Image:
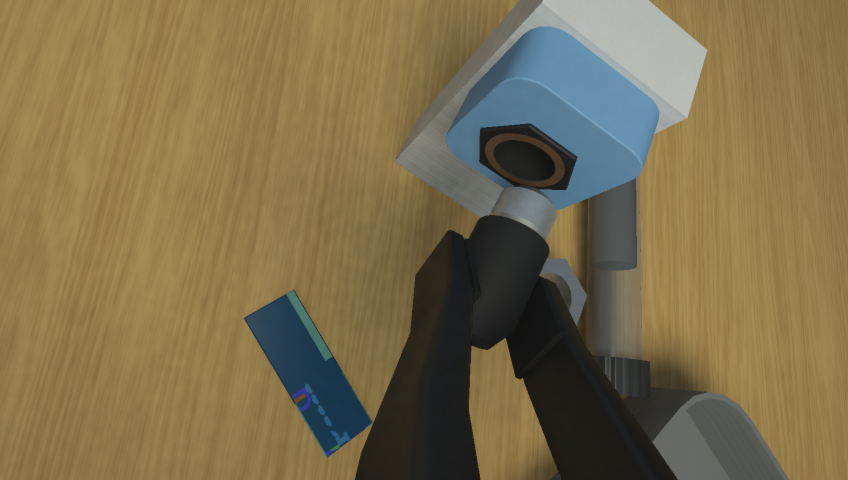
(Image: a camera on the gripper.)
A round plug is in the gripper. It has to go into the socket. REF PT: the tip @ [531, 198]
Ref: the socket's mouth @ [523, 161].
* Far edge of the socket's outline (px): [517, 177]
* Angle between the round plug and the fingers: 44°
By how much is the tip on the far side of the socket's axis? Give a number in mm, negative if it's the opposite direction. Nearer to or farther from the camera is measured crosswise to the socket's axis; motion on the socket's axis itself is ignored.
7.7
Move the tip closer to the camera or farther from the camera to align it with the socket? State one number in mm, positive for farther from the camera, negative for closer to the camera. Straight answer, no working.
-7.7
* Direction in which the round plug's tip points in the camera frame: [0.46, -0.82, 0.34]
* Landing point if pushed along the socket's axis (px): [538, 182]
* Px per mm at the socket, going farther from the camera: 2.0
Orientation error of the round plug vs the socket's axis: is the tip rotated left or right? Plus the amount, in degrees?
3° right
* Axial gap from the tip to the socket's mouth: 5.7 mm
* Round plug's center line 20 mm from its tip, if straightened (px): [507, 257]
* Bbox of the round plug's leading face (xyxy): [512, 185, 551, 211]
